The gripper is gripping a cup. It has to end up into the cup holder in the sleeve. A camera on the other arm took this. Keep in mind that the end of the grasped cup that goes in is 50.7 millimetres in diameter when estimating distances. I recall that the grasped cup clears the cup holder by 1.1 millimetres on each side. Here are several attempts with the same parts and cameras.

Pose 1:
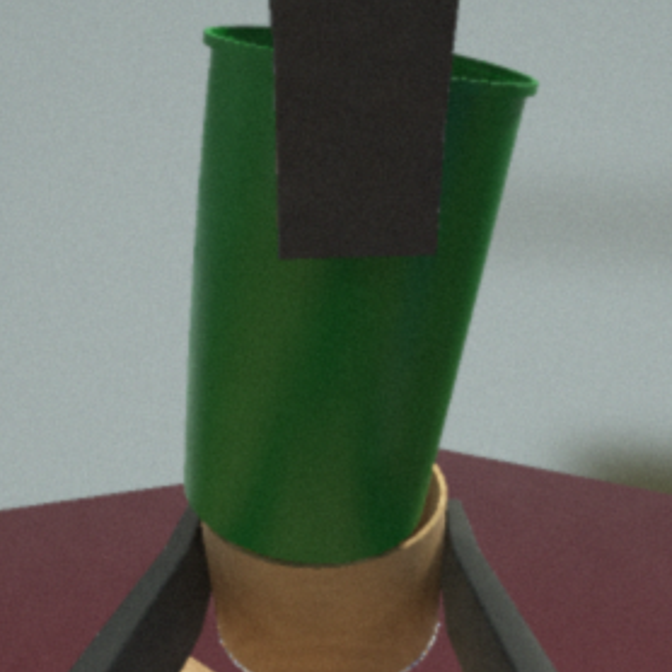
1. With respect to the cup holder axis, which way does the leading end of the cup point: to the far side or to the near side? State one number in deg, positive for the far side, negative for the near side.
0
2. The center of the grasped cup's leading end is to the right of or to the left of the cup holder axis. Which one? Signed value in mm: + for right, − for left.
-3.9
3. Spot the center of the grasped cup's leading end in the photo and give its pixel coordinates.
(304, 486)
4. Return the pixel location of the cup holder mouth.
(322, 488)
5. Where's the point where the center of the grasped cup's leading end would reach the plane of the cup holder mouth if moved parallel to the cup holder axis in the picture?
(305, 510)

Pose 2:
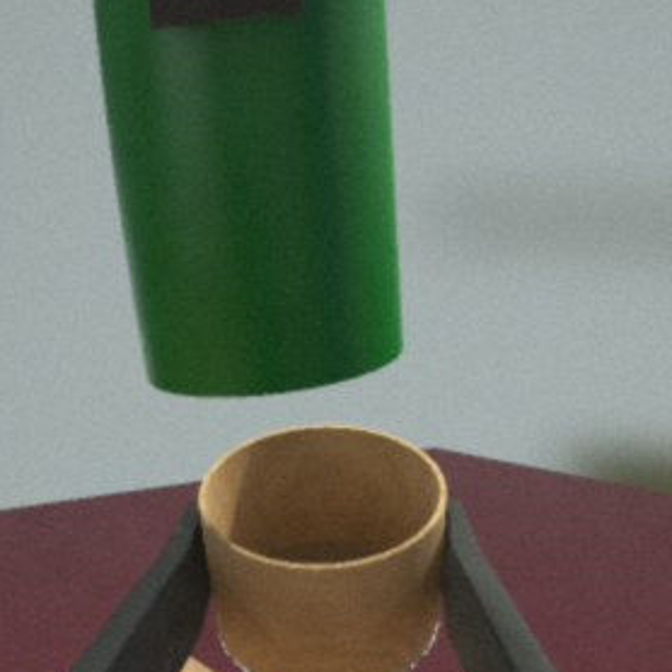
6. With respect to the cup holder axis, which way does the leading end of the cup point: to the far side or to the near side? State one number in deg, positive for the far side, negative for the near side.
-12
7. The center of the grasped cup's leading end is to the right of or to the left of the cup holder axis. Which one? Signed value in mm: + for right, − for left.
-8.6
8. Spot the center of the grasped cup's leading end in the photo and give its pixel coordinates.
(274, 357)
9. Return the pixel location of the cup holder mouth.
(322, 488)
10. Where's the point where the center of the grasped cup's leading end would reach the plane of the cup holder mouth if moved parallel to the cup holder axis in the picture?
(284, 503)

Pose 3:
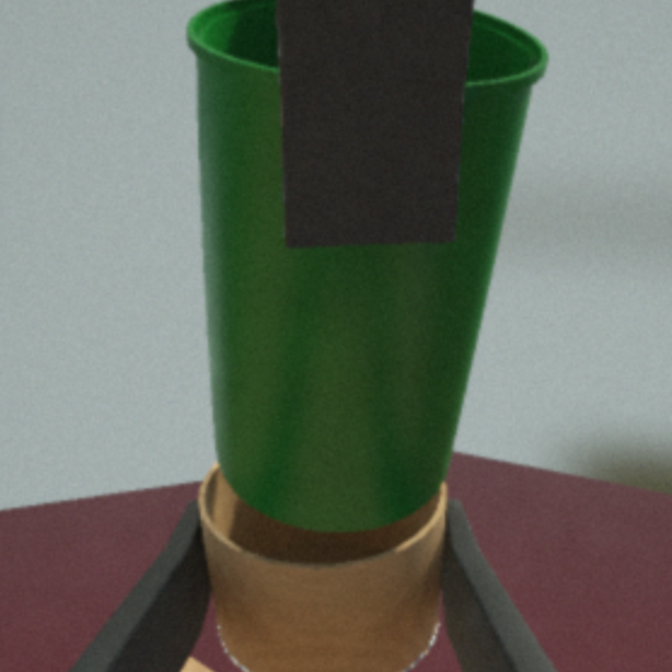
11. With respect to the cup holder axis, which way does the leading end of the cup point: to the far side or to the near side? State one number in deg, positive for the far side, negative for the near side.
11
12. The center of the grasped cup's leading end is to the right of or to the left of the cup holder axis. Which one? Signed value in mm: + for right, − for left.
2.8
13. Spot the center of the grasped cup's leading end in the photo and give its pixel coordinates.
(333, 444)
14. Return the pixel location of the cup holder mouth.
(322, 488)
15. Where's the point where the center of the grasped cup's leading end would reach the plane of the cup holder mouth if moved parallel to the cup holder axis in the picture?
(334, 487)

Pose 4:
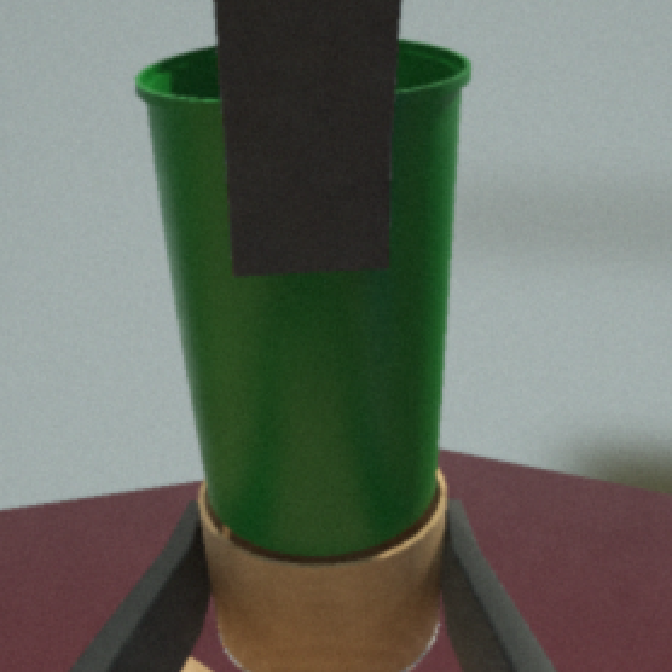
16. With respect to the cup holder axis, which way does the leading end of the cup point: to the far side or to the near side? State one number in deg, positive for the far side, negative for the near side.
4
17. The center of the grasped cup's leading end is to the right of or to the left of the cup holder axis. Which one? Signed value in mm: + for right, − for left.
-0.1
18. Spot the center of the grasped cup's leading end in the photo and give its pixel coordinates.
(321, 476)
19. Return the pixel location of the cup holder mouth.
(322, 488)
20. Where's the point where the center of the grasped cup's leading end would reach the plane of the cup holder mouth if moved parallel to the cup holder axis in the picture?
(321, 487)

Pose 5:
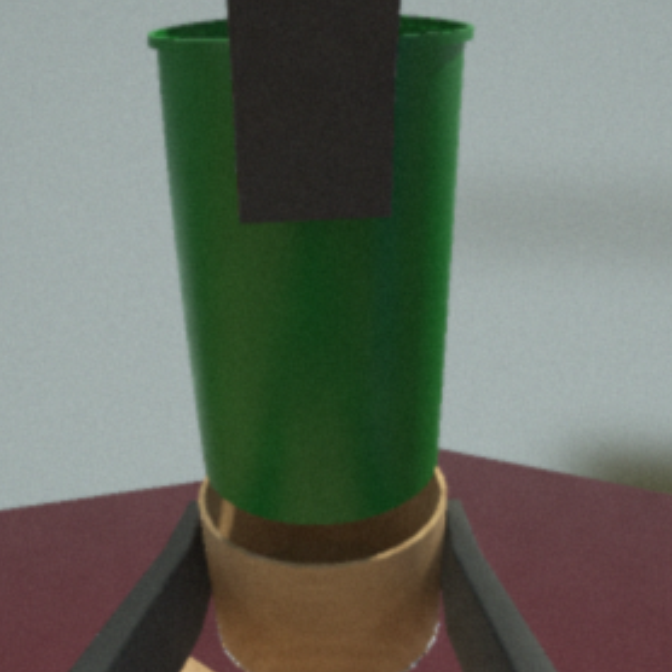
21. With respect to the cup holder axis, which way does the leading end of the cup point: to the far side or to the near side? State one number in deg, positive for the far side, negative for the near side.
0
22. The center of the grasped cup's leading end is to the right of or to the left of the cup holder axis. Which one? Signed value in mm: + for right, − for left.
0.0
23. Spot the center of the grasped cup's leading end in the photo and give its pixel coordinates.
(320, 453)
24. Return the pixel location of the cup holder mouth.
(322, 488)
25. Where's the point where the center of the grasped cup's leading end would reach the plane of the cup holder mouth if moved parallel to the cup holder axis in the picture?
(322, 488)
